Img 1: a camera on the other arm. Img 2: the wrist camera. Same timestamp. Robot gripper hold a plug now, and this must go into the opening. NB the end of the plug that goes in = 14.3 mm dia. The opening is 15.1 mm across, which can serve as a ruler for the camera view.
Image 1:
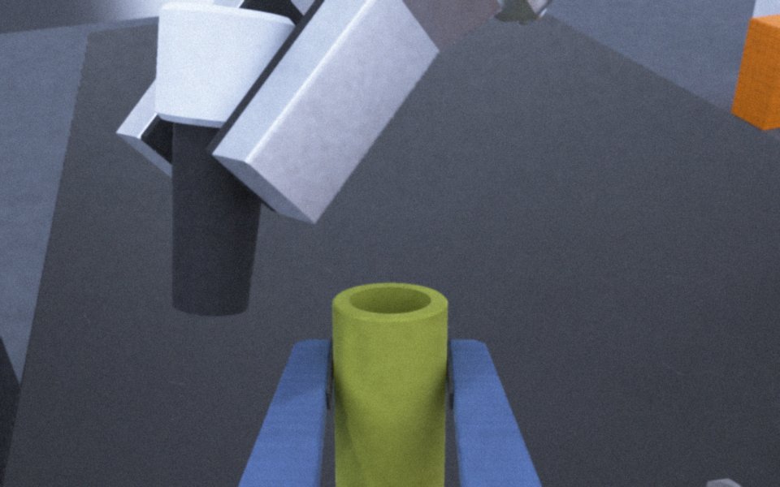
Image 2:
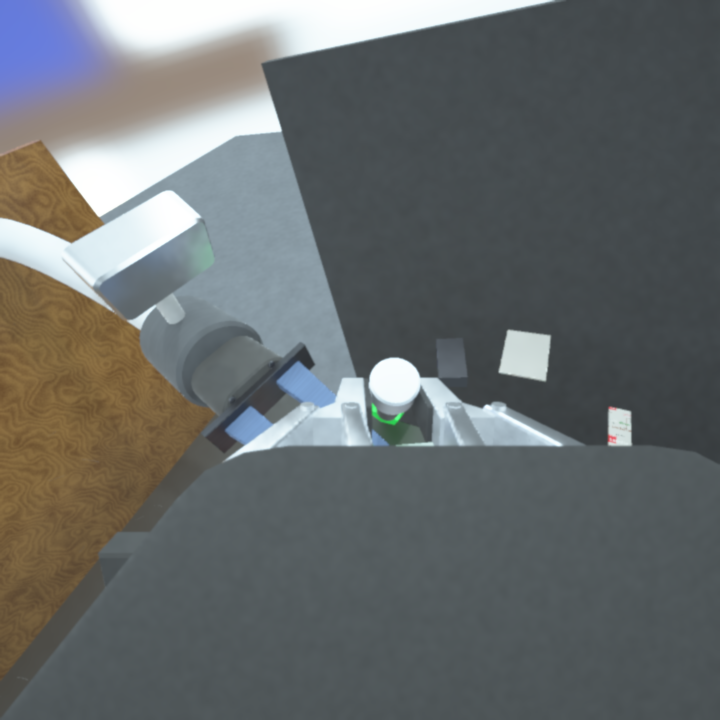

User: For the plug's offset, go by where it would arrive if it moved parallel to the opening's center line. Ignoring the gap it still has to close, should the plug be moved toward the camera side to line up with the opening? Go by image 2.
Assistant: Yes
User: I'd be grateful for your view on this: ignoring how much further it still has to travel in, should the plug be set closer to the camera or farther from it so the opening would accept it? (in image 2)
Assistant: closer
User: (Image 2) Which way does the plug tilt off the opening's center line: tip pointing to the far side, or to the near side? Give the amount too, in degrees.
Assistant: far side, 7 degrees
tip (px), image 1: [210, 305]
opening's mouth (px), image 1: [390, 299]
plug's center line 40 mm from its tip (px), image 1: [227, 50]
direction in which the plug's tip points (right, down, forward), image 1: [-0.11, 0.98, 0.19]
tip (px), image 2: [387, 409]
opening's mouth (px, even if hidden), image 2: [376, 475]
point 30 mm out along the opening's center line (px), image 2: [380, 461]
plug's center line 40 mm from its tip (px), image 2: [394, 385]
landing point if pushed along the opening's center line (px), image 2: [387, 412]
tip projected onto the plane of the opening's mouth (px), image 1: [212, 330]
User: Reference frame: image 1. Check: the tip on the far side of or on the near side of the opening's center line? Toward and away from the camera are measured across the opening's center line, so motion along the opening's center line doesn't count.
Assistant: near side
